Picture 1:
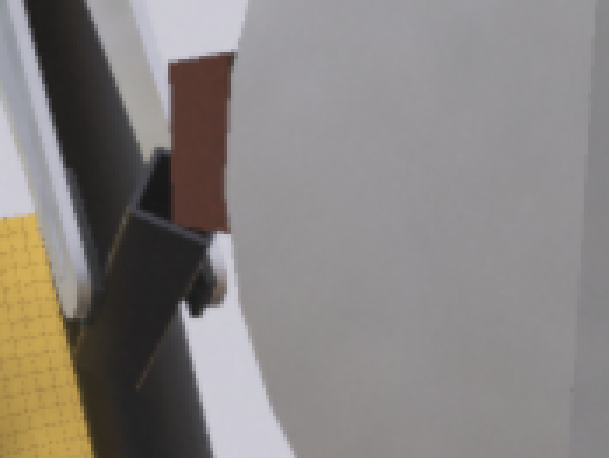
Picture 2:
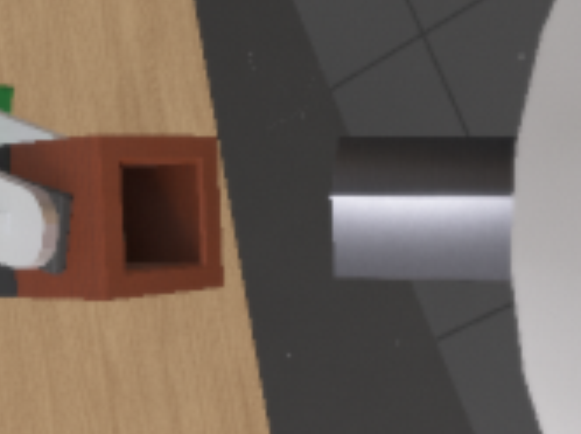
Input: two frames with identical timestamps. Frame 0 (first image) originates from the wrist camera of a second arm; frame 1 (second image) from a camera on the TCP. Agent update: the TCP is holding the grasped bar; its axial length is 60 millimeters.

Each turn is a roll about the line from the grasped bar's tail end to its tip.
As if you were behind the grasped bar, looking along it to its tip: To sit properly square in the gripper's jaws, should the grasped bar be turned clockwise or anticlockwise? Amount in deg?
clockwise, 33°
